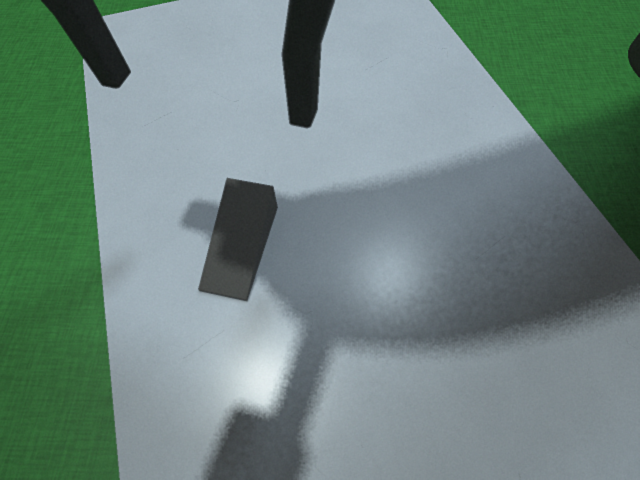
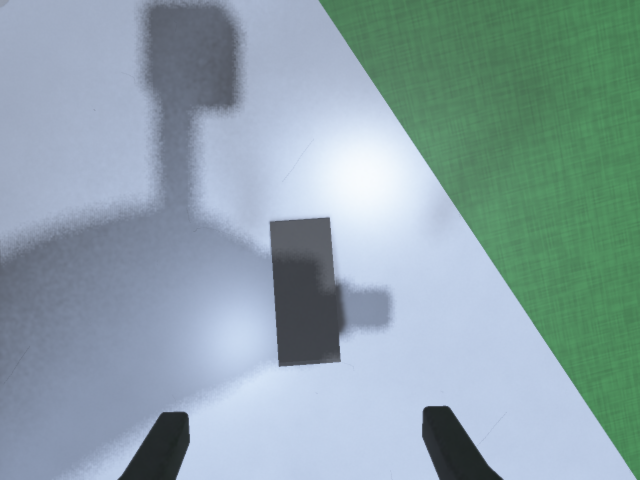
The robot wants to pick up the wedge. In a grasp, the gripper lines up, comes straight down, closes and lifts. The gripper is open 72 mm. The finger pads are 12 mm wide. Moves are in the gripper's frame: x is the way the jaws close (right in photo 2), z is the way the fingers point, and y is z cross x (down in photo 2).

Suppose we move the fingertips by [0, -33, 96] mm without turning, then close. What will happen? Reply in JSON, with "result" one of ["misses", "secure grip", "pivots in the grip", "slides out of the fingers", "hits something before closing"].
{"result": "secure grip"}

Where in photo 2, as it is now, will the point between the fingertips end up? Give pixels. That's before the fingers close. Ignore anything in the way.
[305, 253]

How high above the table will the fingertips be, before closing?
5 mm

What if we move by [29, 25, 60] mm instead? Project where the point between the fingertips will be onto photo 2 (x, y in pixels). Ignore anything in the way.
[373, 402]

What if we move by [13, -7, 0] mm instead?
[347, 403]

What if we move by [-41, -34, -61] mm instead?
[79, 442]

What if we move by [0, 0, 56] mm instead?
[305, 352]

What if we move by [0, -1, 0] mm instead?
[306, 424]

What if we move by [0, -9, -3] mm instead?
[306, 402]

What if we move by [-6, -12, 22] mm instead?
[288, 360]
